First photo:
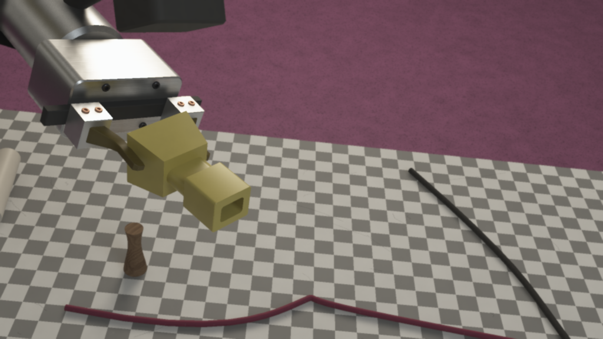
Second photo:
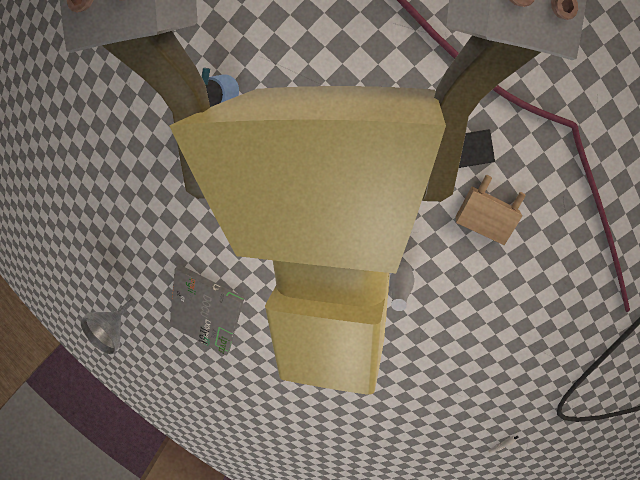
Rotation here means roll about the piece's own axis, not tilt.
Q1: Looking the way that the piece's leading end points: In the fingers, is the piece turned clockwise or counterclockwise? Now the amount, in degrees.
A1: clockwise, 14°
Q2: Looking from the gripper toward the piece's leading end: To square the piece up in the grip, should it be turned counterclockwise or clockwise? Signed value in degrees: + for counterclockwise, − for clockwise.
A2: 14
